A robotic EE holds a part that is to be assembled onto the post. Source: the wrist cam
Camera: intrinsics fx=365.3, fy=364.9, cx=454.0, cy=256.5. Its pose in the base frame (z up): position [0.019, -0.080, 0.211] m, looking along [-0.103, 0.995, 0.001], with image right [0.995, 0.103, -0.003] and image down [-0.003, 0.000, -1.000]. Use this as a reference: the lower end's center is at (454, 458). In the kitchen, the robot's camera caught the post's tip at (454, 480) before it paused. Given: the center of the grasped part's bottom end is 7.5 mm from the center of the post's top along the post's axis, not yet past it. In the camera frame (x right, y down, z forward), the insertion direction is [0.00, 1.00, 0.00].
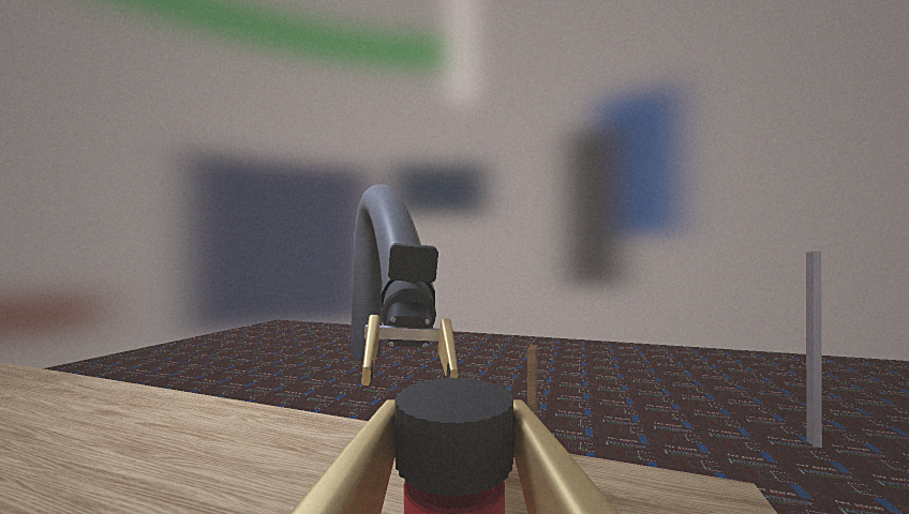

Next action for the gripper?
It's lined up and straight, so guide it straight on.
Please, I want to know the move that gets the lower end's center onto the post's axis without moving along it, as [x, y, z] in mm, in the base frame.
[0.0, 0.0, 0.0]
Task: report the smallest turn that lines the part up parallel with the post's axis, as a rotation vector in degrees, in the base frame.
[0, 0, 0]
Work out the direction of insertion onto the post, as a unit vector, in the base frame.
[0.00, 0.00, -1.00]
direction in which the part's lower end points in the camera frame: [0.00, 1.00, 0.00]
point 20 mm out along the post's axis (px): (454, 421)
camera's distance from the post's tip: 14.5 cm
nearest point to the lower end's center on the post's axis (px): (454, 458)
